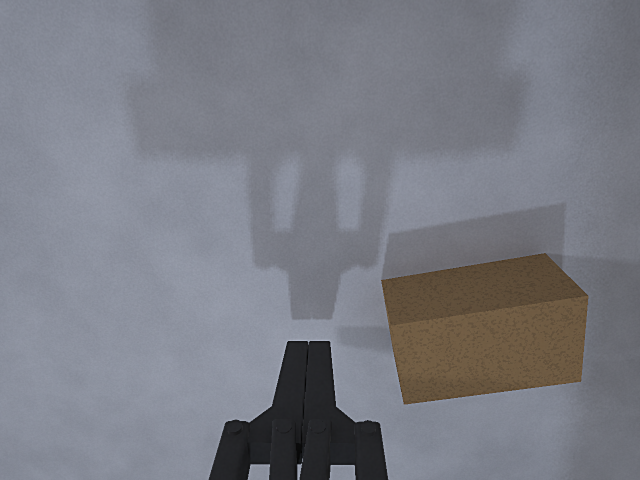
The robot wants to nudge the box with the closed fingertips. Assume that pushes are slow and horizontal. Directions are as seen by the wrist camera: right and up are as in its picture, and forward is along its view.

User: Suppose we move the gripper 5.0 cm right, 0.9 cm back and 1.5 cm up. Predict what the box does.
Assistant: It slides, and turns clockwise by about 15° (seen from above).
